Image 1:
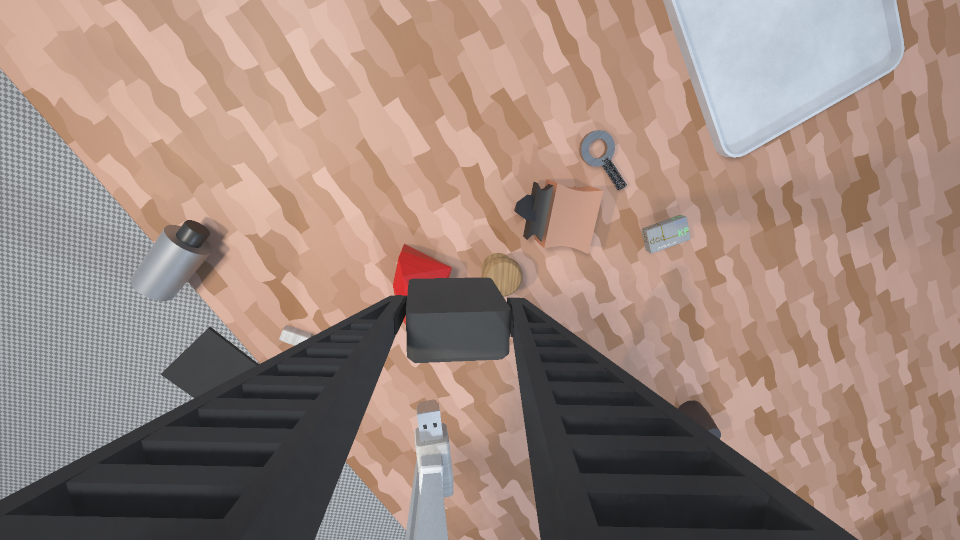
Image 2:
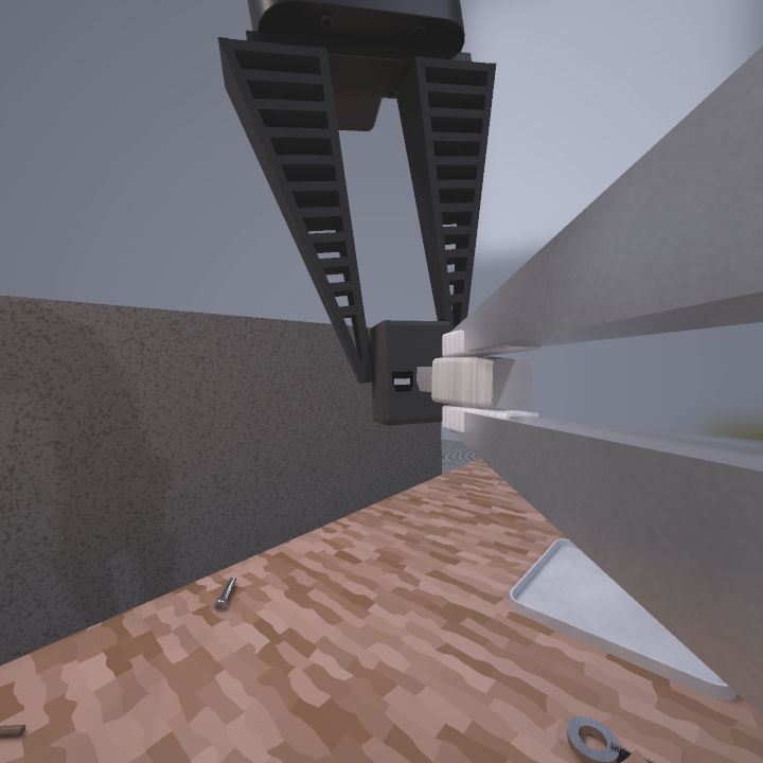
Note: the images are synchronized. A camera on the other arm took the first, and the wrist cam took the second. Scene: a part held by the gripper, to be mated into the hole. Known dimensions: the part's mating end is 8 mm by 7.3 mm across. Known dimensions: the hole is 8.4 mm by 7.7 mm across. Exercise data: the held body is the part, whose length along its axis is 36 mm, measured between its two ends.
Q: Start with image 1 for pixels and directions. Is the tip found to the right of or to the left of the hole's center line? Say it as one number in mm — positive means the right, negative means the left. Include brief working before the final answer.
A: Tip at (427, 406), hole at (432, 335)
Gap along the axis ≈ 26.5 mm
Pushed straight in, it lands at (426, 335)
Its miss has a component of 5.2 px to the left
Scale that way ≈ 2.96 px/mm
Offset = 5.2 / 2.96 = 1.8 mm
Answer: -1.8
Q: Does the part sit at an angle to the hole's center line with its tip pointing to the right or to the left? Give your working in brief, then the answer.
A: Tip at (427, 406)
10 mm back along its center line: (430, 429)
If it were straight, that would be at (427, 431)
The difference has a component of 2.7 px to the right
At about 2.8 px/mm, that's 2.7 / 2.8 = 1.0 mm
Its rear end leans asin(1.0 / 10) = 6° that way, so its tip points to the left
Answer: Left
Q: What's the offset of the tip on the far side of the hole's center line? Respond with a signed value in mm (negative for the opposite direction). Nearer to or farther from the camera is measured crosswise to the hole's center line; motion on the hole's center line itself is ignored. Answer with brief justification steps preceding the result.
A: Image 1: tip at (427, 406), hole at (432, 335)
Image 2: tip at (427, 378), hole at (403, 381)
Let g be the gap along the axis, d the offset away from image 1's camera, and s the offset to the right in image 1
s ≈ -1.8 mm
In image 1 it looks 24.6 mm out along the axis: 0.93 g - 0.37 d = 24.6
In image 2 it looks -0.2 mm across the axis (down is positive): 1.0 d + 0.03 s = -0.2
Solving: g = 26.4 mm, d = -0.1 mm
Answer: -0.1
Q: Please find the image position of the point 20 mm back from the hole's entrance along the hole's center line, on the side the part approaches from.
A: (432, 388)
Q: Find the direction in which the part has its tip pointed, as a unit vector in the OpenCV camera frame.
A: [-0.07, -0.95, -0.31]
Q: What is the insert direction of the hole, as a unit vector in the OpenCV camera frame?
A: [0.02, -0.97, -0.23]
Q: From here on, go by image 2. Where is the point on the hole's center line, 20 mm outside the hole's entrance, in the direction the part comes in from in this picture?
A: (424, 379)
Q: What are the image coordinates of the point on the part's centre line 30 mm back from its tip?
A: (493, 382)
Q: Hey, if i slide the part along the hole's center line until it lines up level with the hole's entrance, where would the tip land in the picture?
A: (398, 381)
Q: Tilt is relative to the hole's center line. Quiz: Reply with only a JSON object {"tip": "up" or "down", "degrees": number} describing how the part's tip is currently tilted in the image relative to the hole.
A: {"tip": "up", "degrees": 4}
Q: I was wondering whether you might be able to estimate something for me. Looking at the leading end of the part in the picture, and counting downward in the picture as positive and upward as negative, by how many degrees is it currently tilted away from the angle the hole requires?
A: -4°
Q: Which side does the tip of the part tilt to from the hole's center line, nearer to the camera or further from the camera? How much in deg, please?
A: Nearer, 5°
